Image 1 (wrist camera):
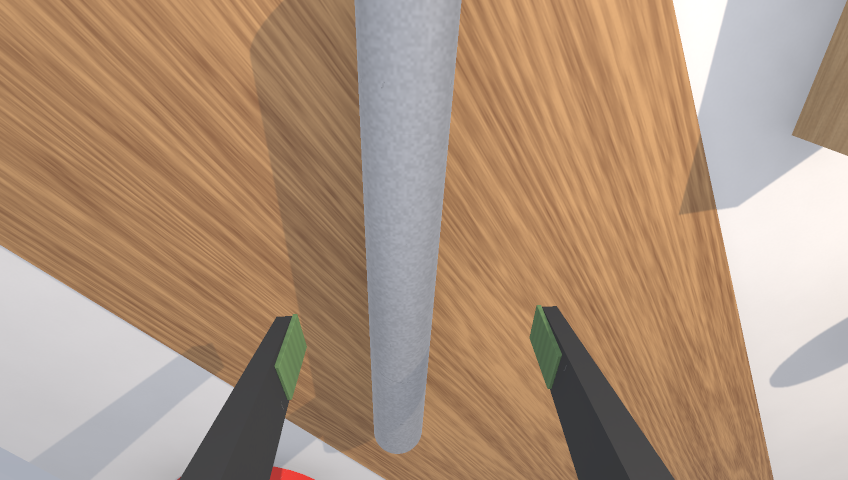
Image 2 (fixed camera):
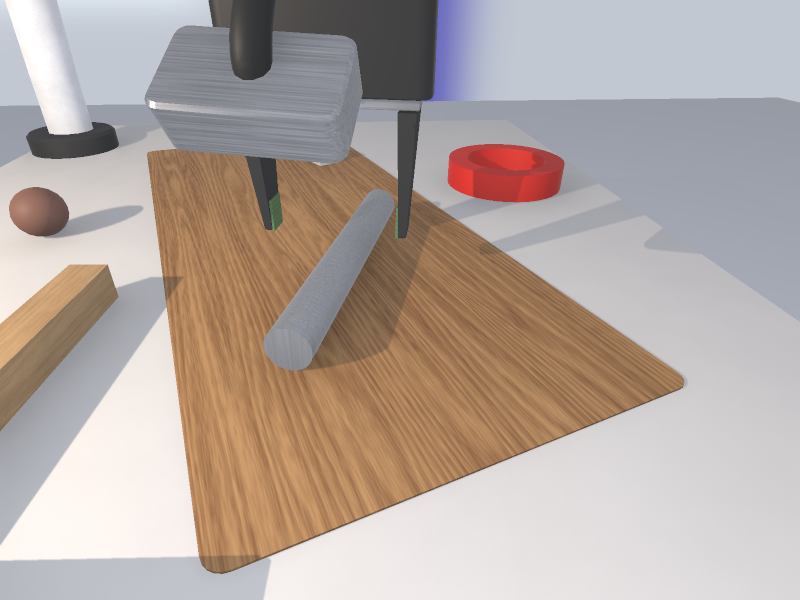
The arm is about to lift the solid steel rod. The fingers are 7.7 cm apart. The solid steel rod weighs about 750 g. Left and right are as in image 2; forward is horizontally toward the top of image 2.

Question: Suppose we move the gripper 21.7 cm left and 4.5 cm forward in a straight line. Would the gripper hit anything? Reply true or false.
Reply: true
